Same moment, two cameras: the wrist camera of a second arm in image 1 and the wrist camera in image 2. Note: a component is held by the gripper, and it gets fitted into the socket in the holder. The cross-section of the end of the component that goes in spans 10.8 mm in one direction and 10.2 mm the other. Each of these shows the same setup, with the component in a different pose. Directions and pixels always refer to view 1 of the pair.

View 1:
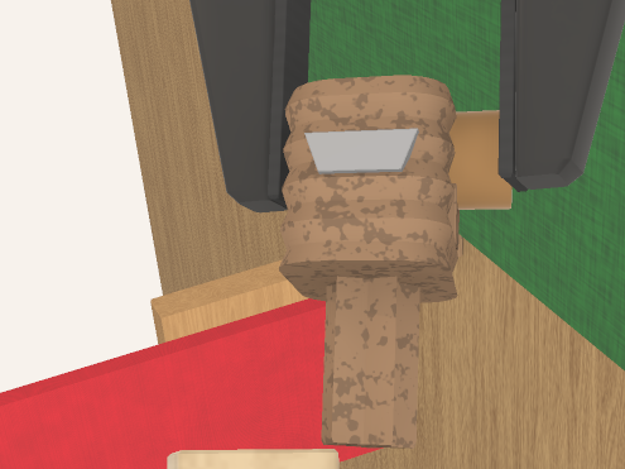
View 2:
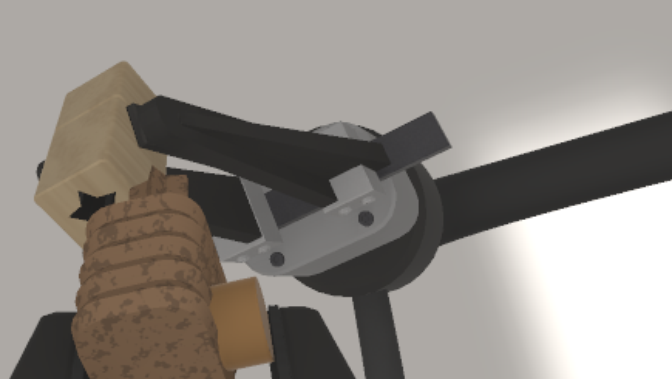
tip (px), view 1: (366, 445)

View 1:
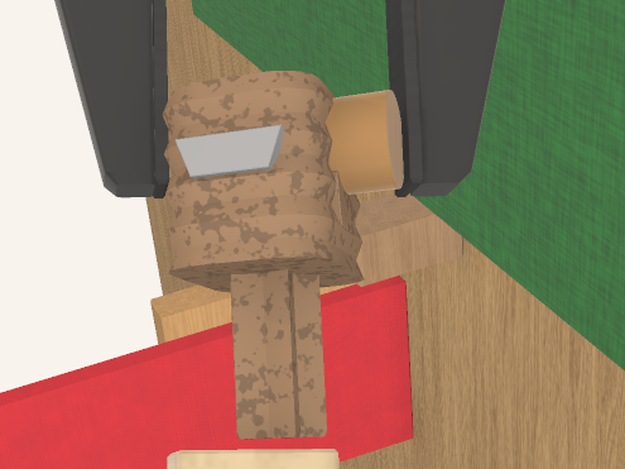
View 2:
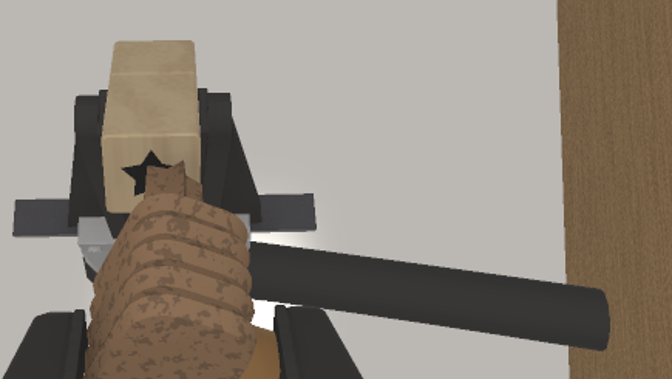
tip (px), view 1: (277, 438)
